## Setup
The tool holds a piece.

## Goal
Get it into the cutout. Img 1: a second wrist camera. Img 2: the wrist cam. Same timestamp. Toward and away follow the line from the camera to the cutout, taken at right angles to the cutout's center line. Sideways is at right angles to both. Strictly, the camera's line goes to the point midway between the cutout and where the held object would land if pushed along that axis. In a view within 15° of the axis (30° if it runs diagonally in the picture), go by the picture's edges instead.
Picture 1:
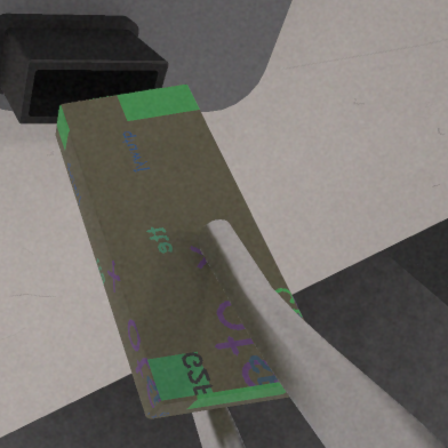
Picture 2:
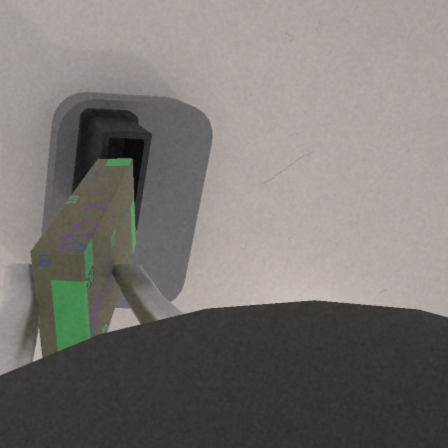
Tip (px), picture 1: (118, 109)
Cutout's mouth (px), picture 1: (92, 93)
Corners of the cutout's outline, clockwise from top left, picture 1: (35, 69), (159, 70), (146, 116), (28, 116)
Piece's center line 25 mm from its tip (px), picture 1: (156, 203)
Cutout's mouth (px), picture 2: (120, 183)
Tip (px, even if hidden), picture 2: (117, 202)
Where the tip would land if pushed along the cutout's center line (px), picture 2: (113, 197)
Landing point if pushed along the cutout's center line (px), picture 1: (111, 100)
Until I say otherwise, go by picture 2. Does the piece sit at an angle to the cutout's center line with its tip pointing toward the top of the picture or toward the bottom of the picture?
Up
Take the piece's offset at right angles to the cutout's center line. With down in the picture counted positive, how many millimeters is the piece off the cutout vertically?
4.5 mm
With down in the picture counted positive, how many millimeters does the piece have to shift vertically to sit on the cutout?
-4.5 mm
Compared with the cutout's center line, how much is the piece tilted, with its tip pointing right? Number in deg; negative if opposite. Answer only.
+23
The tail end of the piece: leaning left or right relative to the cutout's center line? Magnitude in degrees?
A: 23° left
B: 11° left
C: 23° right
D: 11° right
A
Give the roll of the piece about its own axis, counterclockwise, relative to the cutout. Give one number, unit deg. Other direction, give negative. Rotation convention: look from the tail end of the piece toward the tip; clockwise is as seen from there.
+10
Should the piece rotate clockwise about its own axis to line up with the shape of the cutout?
Yes
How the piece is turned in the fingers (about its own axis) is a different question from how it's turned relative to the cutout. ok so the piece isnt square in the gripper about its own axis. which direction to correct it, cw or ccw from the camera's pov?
cw
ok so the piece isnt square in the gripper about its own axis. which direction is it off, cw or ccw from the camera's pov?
ccw
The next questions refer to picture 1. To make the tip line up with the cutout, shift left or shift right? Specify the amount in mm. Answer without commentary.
Left, 2.0 mm
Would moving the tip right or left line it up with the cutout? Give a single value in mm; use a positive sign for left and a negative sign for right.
+2.0
